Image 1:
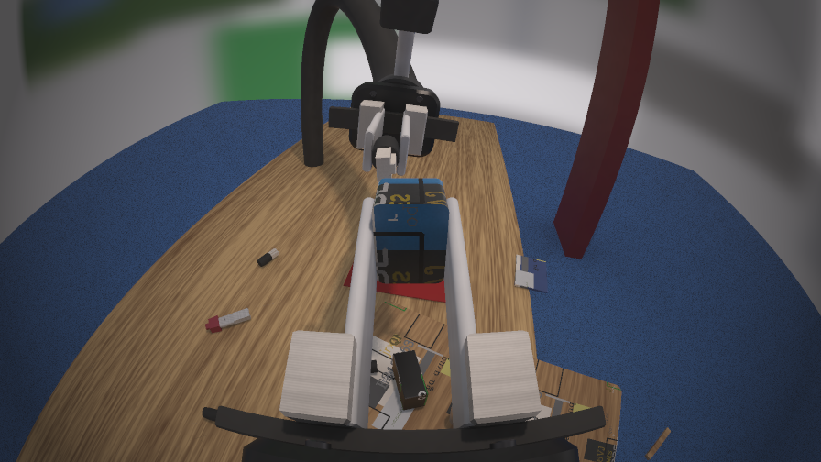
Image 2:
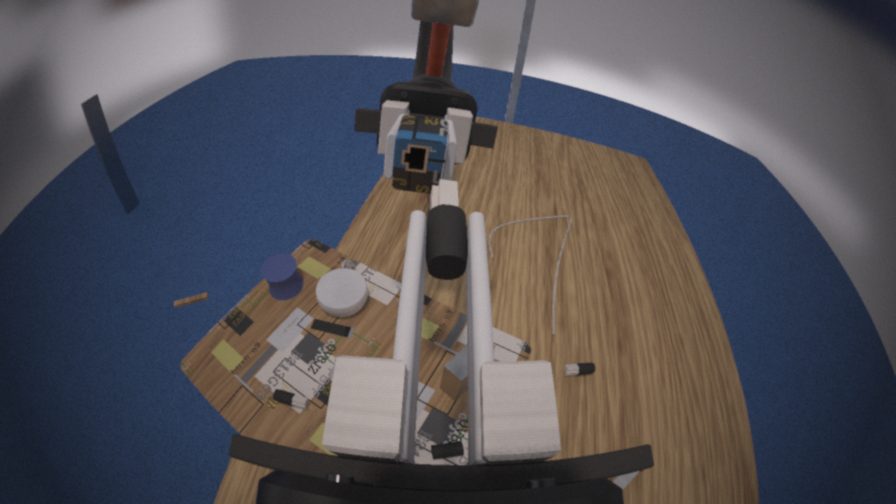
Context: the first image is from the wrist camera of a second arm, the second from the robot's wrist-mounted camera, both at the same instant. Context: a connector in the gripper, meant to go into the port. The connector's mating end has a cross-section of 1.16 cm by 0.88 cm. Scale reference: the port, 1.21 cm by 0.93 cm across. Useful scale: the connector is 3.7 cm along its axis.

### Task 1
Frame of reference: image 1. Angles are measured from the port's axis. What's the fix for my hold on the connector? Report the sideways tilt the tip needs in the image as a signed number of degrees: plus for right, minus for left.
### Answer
-2°

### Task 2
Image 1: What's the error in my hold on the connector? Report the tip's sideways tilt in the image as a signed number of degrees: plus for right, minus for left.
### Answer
2°

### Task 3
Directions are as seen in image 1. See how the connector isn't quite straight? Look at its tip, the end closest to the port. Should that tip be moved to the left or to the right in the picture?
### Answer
Left

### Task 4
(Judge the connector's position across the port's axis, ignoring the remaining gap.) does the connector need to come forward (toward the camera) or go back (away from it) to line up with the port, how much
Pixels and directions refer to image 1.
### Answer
back, 2.6 mm

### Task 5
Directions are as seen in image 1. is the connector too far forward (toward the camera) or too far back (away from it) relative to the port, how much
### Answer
too far forward, 2.6 mm

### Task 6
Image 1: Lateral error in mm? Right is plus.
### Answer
-13.4 mm

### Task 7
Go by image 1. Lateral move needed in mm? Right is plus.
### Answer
13.4 mm
